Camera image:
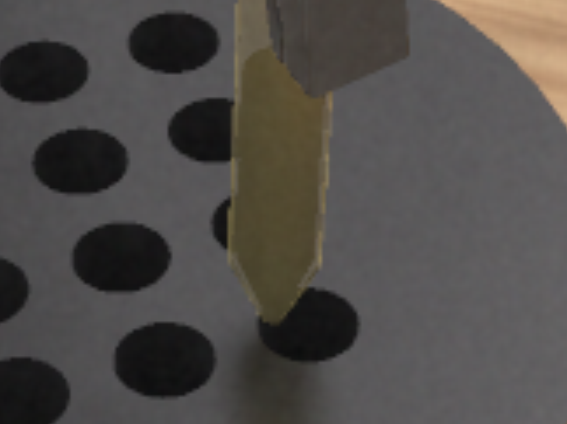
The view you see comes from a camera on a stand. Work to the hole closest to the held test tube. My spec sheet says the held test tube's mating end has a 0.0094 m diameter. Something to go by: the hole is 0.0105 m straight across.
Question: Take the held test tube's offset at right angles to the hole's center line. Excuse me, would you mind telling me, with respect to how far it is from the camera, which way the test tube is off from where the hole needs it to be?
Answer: Too far from the camera

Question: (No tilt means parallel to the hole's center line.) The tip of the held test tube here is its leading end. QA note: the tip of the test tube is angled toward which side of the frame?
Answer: Left

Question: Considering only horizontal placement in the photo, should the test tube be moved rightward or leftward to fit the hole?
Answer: It should be moved rightward.

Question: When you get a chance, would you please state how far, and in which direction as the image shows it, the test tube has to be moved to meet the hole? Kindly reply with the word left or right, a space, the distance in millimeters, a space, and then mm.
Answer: right 3.7 mm
